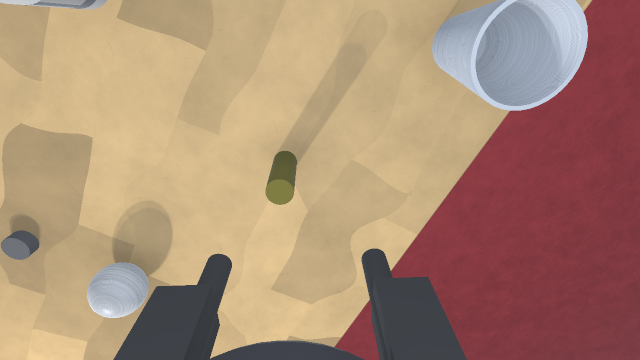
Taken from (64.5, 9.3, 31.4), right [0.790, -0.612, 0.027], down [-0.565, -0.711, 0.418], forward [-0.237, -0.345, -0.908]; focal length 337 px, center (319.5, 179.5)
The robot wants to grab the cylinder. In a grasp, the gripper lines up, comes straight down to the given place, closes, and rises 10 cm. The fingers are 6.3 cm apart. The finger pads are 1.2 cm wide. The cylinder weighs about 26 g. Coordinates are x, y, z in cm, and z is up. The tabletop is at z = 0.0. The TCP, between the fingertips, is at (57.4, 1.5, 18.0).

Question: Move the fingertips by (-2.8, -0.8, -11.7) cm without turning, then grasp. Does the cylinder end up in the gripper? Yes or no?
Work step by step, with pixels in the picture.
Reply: Open fingertips: (244, 195) and (320, 192)
Their height above the table: 6.4 cm
Way in: clear.
The fingers overlap it by 0.4 cm from their tips.
Width at the pads: 2.1 cm
Once gripped, the pads press on it about 10° from head-on.
Weight: about 26 g
Center of mass: (282, 175), 0.3 cm horizontally from the middle of where it's gripped
The pads can hold that.
Answer: Yes

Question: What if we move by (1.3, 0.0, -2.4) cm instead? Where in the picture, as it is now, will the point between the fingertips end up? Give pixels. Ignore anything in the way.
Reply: (316, 220)

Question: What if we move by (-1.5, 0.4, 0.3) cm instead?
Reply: (268, 273)

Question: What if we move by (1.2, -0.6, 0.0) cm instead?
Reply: (323, 254)

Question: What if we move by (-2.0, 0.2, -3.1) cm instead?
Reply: (269, 241)
